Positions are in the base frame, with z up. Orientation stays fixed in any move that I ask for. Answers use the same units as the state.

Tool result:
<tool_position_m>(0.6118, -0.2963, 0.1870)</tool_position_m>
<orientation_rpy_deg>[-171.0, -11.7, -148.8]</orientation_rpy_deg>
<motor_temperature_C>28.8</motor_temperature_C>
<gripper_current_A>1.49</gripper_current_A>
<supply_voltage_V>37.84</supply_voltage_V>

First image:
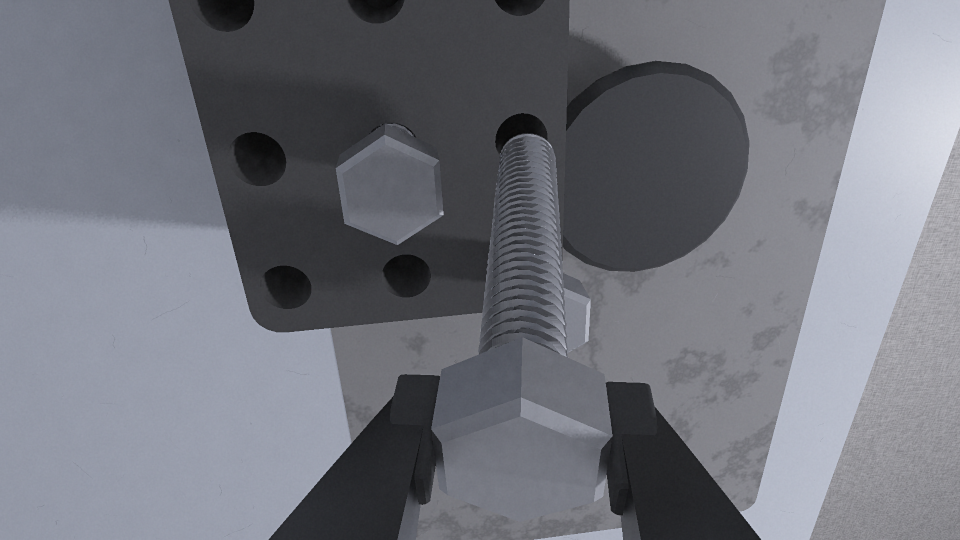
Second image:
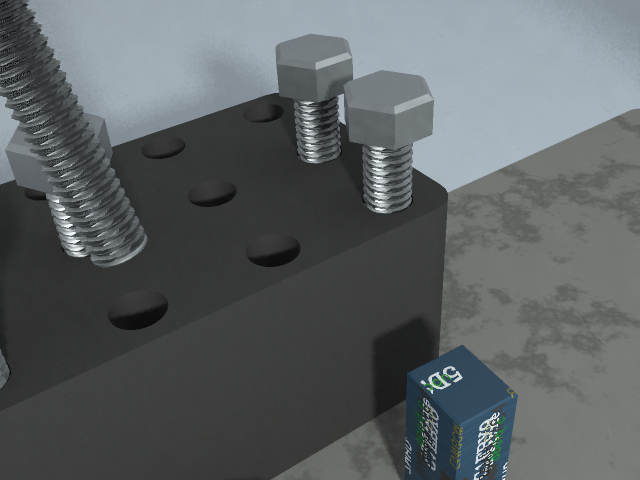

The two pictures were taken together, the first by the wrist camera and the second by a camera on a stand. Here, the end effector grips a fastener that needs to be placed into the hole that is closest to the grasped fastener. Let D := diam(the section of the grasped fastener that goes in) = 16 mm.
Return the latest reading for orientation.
[-171.0, -11.7, -148.8]
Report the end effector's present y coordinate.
-0.2963
